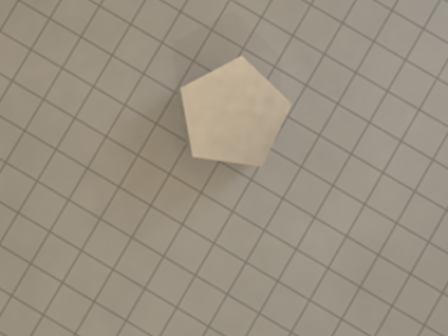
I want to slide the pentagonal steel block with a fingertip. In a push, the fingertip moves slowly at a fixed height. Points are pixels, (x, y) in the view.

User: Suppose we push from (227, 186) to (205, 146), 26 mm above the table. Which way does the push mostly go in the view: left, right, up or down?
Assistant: up

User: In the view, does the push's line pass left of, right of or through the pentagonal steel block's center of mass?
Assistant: Left of it

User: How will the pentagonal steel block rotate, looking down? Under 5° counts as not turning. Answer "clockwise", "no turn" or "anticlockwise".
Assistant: clockwise
